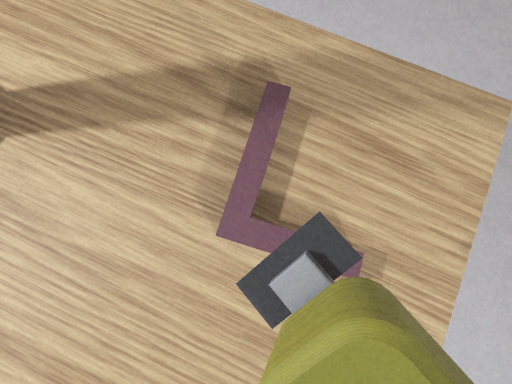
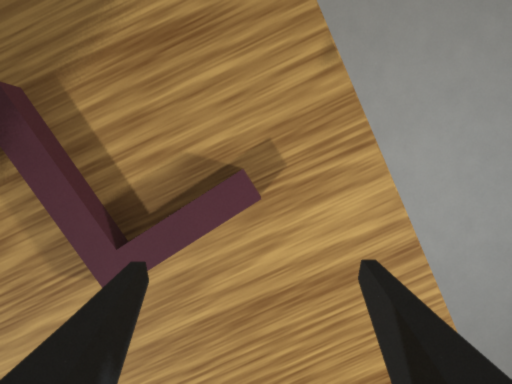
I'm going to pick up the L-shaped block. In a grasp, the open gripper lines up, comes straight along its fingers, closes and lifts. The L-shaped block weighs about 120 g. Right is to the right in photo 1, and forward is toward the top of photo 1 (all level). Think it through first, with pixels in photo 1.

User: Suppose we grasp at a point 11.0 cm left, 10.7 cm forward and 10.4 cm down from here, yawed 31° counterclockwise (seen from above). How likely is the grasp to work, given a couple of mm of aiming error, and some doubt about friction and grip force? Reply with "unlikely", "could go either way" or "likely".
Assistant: Open fingertips: [171, 160] and [257, 187]
Their height above the table: 0.3 cm
Way in: a finger hits the L-shaped block at [256, 196].
Answer: unlikely
